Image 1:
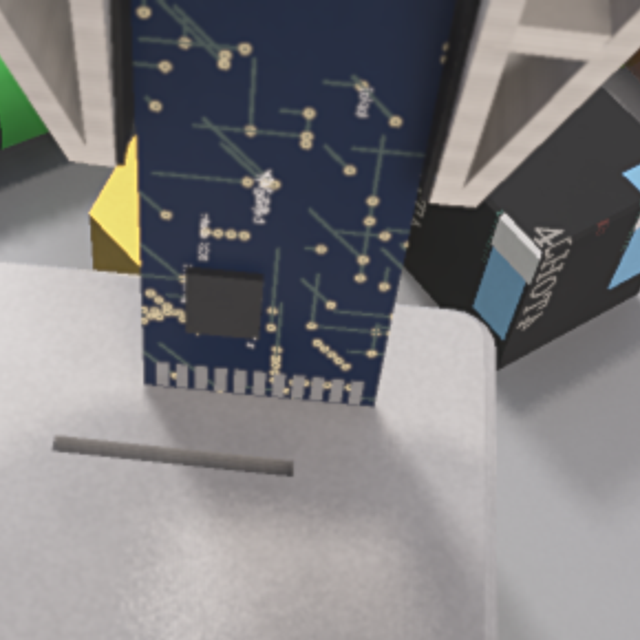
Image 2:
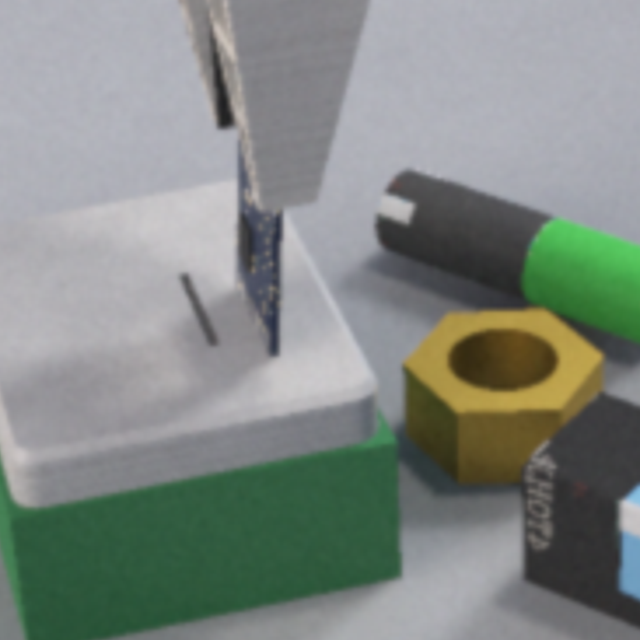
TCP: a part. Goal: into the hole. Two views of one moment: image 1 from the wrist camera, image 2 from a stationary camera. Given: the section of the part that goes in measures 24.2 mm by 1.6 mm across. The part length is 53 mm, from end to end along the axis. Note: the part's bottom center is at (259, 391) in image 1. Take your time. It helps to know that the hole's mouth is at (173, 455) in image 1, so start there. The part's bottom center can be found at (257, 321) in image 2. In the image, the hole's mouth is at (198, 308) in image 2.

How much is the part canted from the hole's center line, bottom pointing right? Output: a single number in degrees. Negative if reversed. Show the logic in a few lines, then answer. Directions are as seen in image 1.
Bottom at (259, 391)
30 mm back along its center line: (278, 167)
If it were straight, that would be at (283, 189)
The difference has a component of 6.3 px left
At about 11.74 px/mm, that's 6.3 / 11.74 = 0.5 mm
Its top leans asin(0.5 / 30) = 1° that way, so its bottom points right
Answer: 1
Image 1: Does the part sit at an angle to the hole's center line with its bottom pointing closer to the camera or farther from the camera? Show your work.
If it were straight, the part would be seen about 35° from end-on
It's seen about 40° from end-on
Its top leans 40 - 35 = 5° farther from the camera, so its bottom points closer to the camera
Answer: closer
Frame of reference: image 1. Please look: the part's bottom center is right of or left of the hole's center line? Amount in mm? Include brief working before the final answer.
Bottom at (259, 391), hole at (173, 455)
Gap along the axis ≈ 0.5 mm
Pushed straight in, it lands at (259, 393)
Its miss has a component of 81.2 px right
Scale that way ≈ 9.69 px/mm
Offset = 81.2 / 9.69 = 8.4 mm
Answer: 8.4 mm right
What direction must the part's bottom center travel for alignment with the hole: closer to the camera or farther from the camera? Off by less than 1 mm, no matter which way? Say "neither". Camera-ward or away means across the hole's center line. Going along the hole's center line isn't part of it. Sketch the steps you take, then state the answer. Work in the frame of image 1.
Image 1: bottom at (259, 391), hole at (173, 455)
Image 2: bottom at (257, 321), hole at (198, 308)
Let g be the gap along the axis, d the offset away from image 1's camera, and s the offset to the right in image 1
s ≈ 8.4 mm
In image 1 it looks 6.9 mm out along the axis: 0.52 g + 0.85 d - 0.05 s = 6.9
In image 2 it looks -3.1 mm out along the axis: 0.83 g + 0.13 d - 0.54 s = -3.1
Solving: g = 0.4 mm, d = 8.4 mm
Answer: closer
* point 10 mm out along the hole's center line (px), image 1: (174, 400)
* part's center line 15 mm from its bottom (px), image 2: (258, 247)
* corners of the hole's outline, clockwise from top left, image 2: (177, 274), (188, 272), (220, 344), (209, 346)
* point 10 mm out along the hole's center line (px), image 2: (194, 261)
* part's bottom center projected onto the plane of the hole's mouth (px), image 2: (257, 323)
